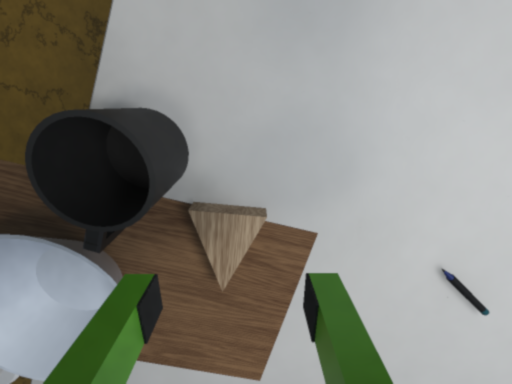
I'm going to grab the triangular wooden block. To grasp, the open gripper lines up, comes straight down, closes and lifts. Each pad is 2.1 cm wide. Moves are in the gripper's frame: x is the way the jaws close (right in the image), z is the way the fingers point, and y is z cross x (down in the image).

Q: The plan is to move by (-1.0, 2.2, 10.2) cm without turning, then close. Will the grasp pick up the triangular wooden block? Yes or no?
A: No

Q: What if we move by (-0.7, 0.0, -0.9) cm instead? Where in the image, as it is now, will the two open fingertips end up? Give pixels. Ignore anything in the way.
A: (136, 305) and (291, 304)

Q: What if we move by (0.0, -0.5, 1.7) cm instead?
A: (170, 261) and (298, 260)

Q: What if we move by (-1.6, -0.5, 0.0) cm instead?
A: (126, 282) and (272, 281)

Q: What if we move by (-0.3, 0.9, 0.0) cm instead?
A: (157, 305) and (297, 304)
